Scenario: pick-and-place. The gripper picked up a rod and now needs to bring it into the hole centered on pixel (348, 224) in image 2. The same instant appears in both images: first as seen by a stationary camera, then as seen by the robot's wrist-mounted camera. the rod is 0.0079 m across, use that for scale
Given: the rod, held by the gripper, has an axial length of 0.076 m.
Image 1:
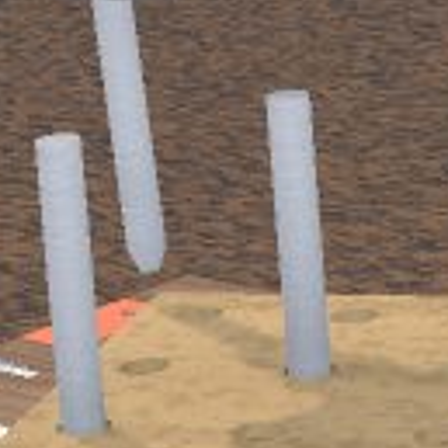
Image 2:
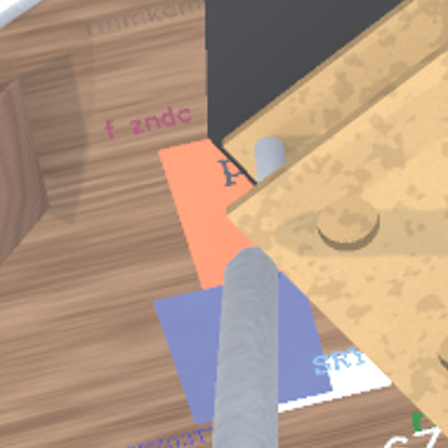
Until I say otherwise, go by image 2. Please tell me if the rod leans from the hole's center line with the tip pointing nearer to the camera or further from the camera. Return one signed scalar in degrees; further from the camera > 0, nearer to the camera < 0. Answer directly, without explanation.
-1
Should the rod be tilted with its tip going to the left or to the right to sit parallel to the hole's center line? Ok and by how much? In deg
Left, 4 deg
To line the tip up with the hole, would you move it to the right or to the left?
Right
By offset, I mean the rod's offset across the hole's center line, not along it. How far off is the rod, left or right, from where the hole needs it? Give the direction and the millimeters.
15 mm left
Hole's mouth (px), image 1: [198, 314]
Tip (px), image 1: [150, 269]
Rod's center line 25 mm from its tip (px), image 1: [132, 149]
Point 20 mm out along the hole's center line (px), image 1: [190, 216]
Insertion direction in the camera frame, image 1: [0.08, 0.99, 0.10]
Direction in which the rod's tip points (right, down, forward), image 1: [0.14, 0.99, 0.06]
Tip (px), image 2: [252, 257]
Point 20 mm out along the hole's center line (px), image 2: [363, 293]
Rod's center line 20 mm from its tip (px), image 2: [249, 336]
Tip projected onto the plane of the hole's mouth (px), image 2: [250, 235]
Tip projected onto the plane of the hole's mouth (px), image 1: [152, 300]
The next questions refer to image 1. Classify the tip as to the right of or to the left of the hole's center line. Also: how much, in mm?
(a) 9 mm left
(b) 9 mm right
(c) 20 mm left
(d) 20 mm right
a
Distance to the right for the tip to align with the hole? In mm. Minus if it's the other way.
9
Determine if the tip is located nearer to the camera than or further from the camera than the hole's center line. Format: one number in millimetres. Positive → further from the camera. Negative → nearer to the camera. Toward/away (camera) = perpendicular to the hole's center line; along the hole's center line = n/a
12
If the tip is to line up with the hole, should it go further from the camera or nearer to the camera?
Nearer
